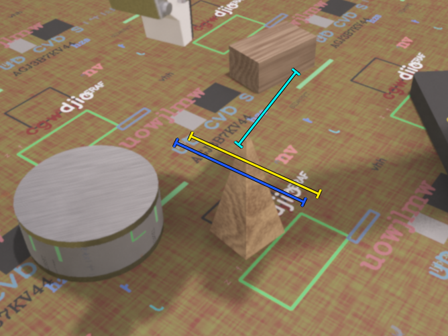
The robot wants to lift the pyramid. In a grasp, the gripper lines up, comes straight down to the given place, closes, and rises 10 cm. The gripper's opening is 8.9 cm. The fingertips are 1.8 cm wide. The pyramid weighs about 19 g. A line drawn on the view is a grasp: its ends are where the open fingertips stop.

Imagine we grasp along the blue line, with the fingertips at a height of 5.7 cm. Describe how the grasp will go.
It's held firmly, and lifts cleanly.
